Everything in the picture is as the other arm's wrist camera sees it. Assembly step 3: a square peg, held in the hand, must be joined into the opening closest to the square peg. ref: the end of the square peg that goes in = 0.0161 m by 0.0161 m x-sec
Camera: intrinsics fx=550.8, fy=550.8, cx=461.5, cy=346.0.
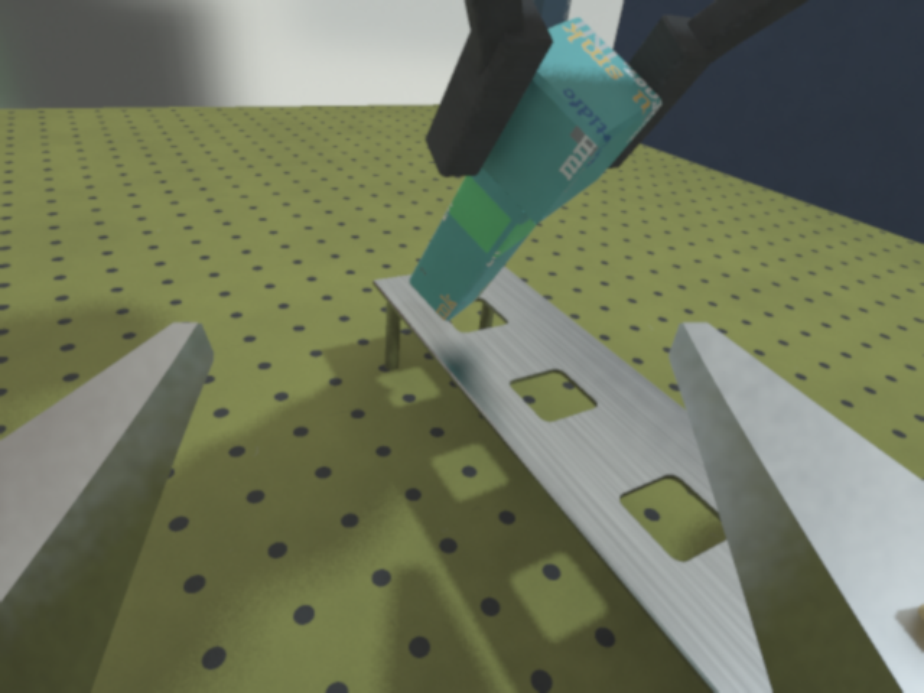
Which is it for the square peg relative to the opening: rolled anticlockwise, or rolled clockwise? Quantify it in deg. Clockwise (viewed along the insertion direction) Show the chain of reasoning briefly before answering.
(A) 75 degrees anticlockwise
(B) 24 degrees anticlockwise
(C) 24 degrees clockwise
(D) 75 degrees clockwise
Across its tip, its midline runs from (426, 266) to (464, 308)
Matched to the opening, that would run from (436, 263) to (455, 312)
So it's rolled about 24° anticlockwise
Answer: B
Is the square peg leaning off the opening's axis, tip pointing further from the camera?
Yes
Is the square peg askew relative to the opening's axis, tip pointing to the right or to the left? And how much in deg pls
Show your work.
Tip at (445, 287)
50 mm back along its center line: (527, 166)
If it were straight, that would be at (464, 95)
The difference has a component of 68.5 px to the right
At about 4.59 px/mm, that's 68.5 / 4.59 = 14.9 mm
Its rear end leans asin(14.9 / 50) = 17° that way, so its tip points to the left
Answer: Left, 17 degrees
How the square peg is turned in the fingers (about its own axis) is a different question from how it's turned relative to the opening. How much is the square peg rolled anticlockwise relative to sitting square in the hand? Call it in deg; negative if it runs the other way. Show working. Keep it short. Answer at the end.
Across its tip, its midline runs from (426, 266) to (464, 308)
Square in the fingers, that would run from (436, 263) to (455, 312)
So it's rolled about 24° anticlockwise
Answer: 24
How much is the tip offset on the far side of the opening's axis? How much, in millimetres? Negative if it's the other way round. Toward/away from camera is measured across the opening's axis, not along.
-6.8
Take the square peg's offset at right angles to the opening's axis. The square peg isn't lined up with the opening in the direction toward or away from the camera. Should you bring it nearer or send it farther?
Farther
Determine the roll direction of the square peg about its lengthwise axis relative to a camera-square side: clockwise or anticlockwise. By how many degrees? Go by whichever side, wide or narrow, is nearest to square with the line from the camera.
Clockwise, 16 degrees
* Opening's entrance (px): (472, 314)
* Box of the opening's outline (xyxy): [433, 296, 511, 334]
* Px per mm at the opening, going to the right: 3.3
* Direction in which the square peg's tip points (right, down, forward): [-0.36, 0.41, 0.84]
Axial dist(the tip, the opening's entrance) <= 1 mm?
No
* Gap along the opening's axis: 11.6 mm
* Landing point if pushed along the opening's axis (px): (442, 322)
